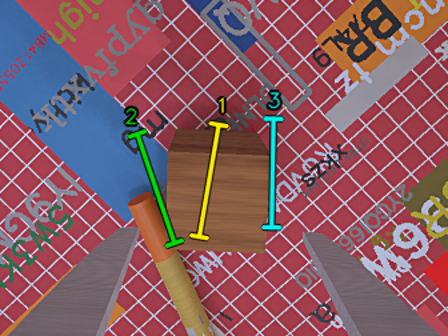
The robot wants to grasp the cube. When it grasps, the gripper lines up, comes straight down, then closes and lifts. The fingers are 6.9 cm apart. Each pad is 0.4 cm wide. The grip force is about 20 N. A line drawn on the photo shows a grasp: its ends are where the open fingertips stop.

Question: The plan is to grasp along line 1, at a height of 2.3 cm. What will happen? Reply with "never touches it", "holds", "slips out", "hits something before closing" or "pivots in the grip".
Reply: holds
